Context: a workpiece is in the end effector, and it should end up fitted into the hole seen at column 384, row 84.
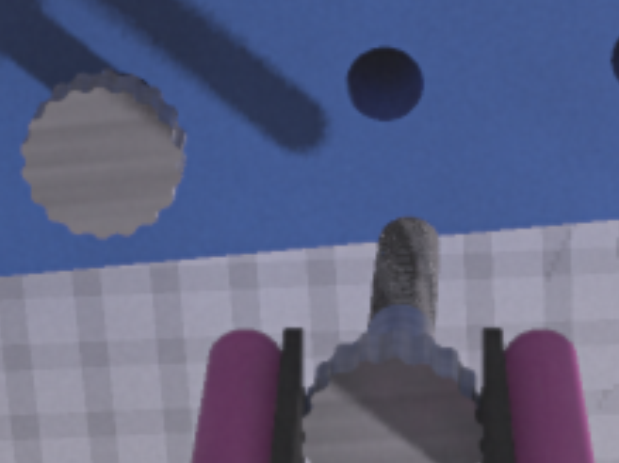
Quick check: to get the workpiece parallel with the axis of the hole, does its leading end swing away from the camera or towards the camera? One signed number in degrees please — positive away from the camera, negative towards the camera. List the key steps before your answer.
Leading end at (408, 243)
30 mm back along its center line: (396, 386)
If it were straight, that would be at (411, 379)
The difference has a component of 6.3 px away from the camera
At about 11.12 px/mm, that's 6.3 / 11.12 = 0.6 mm
Its back end leans asin(0.6 / 30) = 1° that way, so its leading end points towards the camera
=> 1
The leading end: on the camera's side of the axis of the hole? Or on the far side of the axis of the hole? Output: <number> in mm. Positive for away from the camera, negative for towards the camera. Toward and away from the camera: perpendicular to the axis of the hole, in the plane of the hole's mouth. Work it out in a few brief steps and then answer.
Leading end at (408, 243), hole at (384, 84)
Gap along the axis ≈ 8.0 mm
Pushed straight in, it lands at (408, 213)
Its miss has a component of 129.3 px away from the camera
Scale that way ≈ 9.78 px/mm
Offset = 129.3 / 9.78 = 13.2 mm
=> 13.2
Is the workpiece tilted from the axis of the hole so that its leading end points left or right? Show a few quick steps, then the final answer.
Leading end at (408, 243)
30 mm back along its center line: (396, 386)
If it were straight, that would be at (411, 379)
The difference has a component of 14.5 px left
At about 12.26 px/mm, that's 14.5 / 12.26 = 1.2 mm
Its back end leans asin(1.2 / 30) = 2° that way, so its leading end points right
=> right
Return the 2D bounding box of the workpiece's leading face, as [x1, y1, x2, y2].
[378, 215, 439, 272]
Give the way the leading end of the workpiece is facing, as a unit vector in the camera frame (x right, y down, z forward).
[0.04, -0.37, 0.93]
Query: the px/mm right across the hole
10.5
